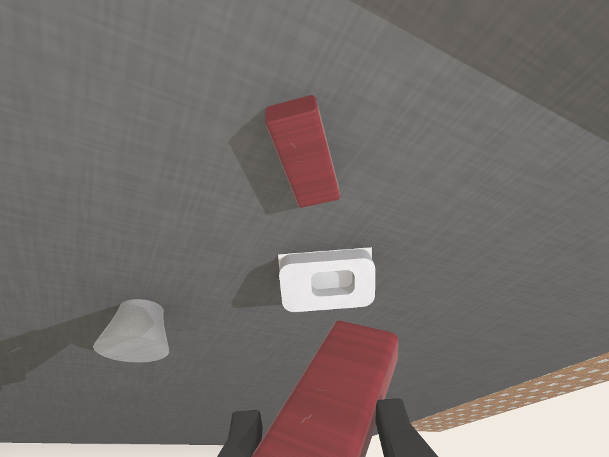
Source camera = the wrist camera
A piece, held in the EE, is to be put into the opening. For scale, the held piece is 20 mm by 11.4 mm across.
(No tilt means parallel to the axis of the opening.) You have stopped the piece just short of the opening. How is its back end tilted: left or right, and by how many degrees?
Left, 27°

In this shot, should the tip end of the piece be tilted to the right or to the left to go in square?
It should be tilted to the left.

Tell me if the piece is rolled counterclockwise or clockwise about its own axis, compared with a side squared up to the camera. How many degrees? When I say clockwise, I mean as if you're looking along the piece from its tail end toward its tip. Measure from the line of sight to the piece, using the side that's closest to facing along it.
19° counterclockwise

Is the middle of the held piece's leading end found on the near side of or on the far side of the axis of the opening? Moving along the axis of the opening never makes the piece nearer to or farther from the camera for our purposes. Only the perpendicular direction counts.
near side

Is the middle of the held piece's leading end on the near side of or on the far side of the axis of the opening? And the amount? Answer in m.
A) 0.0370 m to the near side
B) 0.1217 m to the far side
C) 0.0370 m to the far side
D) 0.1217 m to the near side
A
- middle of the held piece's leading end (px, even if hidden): (365, 340)
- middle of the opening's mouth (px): (333, 283)
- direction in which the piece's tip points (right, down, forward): [0.43, -0.37, 0.82]
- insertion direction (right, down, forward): [-0.03, -0.40, 0.92]
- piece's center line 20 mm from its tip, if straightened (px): (380, 392)
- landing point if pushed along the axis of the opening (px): (333, 223)
